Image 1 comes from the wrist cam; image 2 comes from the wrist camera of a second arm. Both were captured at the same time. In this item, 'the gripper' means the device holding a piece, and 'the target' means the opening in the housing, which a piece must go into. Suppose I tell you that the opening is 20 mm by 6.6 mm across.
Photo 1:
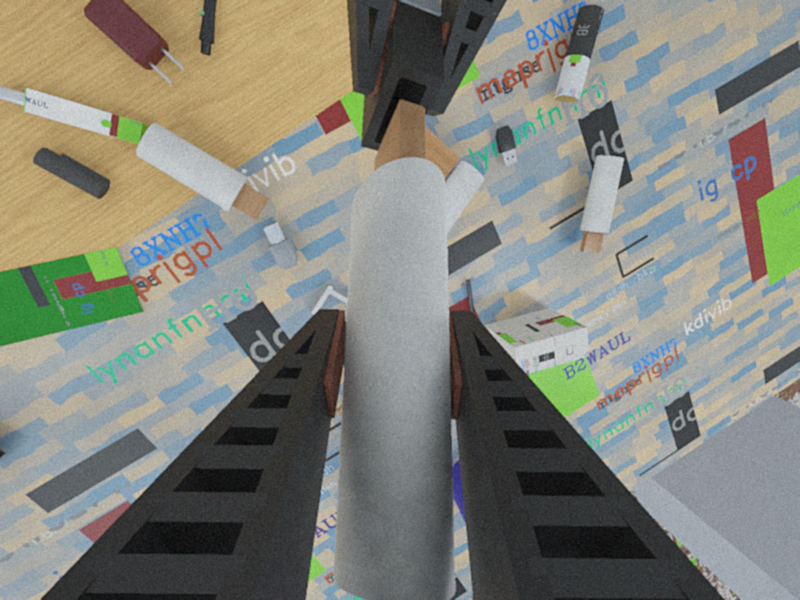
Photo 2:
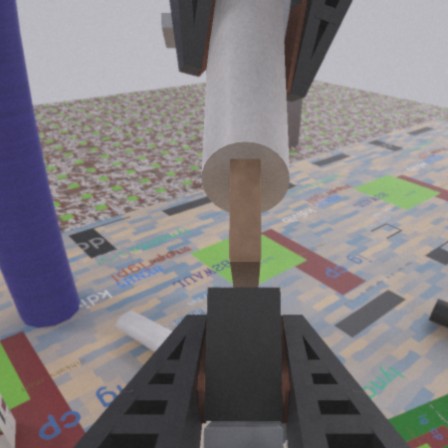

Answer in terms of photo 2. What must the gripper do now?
It's lined up and straight, so guide it straight in.
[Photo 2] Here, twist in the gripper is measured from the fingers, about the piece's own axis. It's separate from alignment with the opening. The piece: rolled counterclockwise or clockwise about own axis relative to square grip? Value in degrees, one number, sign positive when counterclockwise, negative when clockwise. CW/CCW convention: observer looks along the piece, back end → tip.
-20
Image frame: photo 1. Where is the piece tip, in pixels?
(397, 133)
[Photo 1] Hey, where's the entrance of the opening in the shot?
(398, 116)
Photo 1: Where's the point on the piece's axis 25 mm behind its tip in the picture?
(396, 223)
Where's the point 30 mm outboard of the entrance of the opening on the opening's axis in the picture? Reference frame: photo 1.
(397, 220)
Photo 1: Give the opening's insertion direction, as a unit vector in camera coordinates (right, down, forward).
[0.01, -0.92, 0.40]
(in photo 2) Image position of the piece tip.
(245, 276)
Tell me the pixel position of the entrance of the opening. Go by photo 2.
(244, 304)
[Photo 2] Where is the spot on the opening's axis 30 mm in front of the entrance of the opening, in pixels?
(245, 167)
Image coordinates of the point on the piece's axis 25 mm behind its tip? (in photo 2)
(245, 164)
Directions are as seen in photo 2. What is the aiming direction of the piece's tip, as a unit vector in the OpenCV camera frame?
[0.00, 0.97, -0.24]
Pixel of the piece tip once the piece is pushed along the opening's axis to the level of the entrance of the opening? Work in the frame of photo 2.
(245, 304)
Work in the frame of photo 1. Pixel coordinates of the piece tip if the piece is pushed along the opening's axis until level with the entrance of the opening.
(398, 116)
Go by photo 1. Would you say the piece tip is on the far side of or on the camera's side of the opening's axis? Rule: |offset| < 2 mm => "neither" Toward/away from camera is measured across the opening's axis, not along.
neither
